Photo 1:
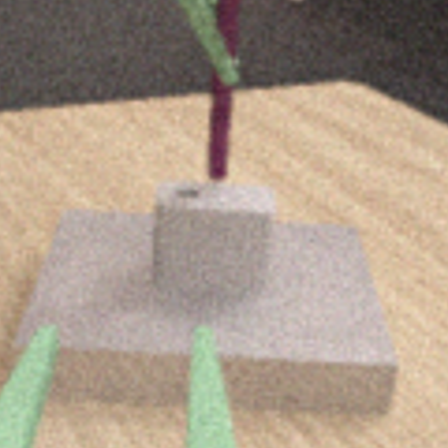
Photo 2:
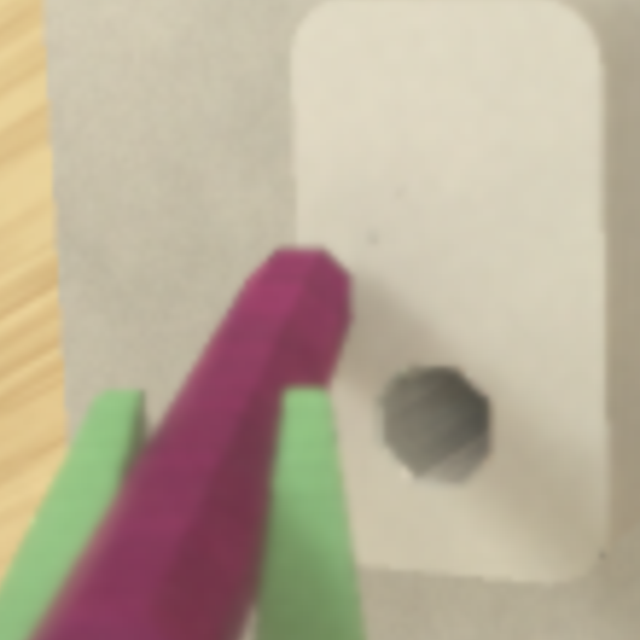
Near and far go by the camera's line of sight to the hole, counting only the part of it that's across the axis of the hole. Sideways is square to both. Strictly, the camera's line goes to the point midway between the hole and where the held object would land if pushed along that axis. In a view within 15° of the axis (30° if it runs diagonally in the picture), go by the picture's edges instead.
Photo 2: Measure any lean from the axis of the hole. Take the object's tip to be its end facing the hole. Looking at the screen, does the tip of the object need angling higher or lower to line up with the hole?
Lower
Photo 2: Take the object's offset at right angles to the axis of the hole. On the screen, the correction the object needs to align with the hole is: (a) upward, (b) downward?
(b) downward
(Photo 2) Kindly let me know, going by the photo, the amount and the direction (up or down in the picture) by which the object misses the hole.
Up, 12.3 mm
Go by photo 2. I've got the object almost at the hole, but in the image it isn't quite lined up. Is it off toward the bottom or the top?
top
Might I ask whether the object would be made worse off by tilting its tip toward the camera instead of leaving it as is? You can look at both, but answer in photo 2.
No
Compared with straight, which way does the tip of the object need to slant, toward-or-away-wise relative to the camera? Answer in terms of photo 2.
Toward the camera
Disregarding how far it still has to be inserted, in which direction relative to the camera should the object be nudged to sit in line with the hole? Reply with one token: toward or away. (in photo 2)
toward
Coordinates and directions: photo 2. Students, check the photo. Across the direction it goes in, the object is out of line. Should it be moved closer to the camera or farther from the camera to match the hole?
Closer
